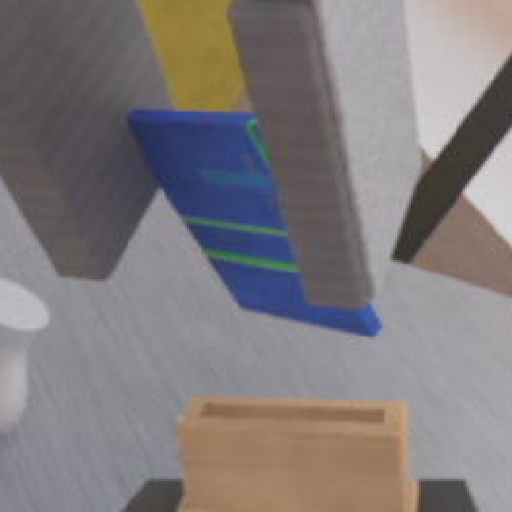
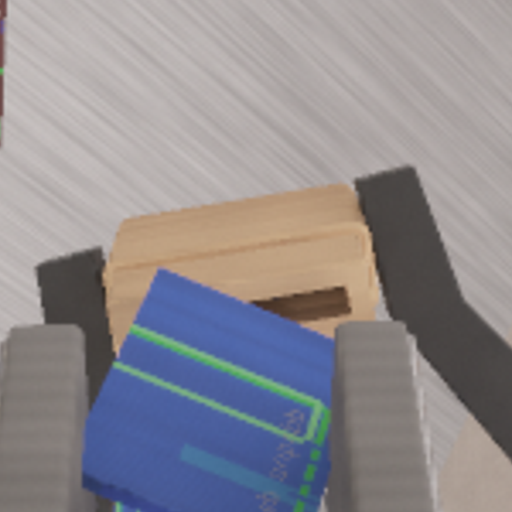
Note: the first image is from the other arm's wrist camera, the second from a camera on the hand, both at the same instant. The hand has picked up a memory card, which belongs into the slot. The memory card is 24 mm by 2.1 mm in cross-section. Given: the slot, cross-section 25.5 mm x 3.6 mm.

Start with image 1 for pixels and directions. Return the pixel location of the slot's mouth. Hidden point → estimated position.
(292, 413)

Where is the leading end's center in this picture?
(308, 318)

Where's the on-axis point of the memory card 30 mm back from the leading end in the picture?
(196, 130)

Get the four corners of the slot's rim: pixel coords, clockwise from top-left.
(205, 403), (385, 409), (383, 423), (198, 416)

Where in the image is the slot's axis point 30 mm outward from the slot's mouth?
(274, 199)

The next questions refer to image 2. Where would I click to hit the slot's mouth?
(242, 317)

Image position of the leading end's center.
(259, 314)

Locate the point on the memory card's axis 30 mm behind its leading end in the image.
(187, 507)

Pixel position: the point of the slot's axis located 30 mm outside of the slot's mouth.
(243, 399)

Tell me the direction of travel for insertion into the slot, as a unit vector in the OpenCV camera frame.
[-0.04, -0.26, 0.96]

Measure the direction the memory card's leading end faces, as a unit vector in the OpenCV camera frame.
[0.20, -0.60, 0.77]

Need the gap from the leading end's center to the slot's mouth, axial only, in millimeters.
12.7 mm

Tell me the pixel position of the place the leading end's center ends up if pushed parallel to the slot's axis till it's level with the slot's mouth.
(257, 285)

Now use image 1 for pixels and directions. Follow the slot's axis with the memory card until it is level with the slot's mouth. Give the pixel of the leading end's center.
(314, 401)

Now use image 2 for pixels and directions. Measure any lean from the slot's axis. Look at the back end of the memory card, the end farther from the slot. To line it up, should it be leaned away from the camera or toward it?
Toward it

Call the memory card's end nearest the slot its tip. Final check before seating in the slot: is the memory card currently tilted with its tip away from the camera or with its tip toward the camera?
It is tilted with its tip 22° toward the camera.

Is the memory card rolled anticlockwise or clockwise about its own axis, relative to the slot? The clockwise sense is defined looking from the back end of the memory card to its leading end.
Clockwise

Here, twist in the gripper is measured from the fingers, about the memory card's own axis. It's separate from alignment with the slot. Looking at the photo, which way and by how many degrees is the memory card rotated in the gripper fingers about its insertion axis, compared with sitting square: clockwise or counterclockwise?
clockwise, 18°

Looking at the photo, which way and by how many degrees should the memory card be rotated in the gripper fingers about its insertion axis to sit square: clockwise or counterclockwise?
counterclockwise, 18°

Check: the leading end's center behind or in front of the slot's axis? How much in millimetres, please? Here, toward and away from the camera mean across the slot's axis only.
In front, 3.8 mm

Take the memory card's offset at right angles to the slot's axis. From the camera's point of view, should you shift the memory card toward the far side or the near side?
The far side

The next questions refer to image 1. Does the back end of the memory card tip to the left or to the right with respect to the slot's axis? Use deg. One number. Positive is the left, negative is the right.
21

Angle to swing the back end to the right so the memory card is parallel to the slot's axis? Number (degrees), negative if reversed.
21
